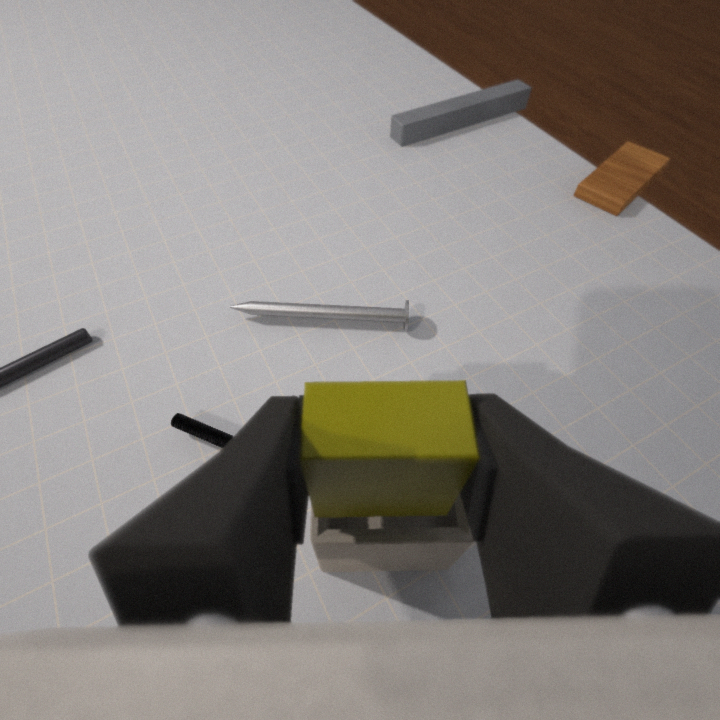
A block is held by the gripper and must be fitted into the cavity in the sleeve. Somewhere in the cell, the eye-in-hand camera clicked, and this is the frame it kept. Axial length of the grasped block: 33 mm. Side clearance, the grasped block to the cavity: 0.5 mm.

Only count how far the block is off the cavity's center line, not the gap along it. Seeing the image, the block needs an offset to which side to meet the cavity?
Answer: The right
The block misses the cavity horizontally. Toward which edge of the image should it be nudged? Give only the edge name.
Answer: right
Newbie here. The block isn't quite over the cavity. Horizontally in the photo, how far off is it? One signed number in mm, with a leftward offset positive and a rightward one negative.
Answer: +3 mm
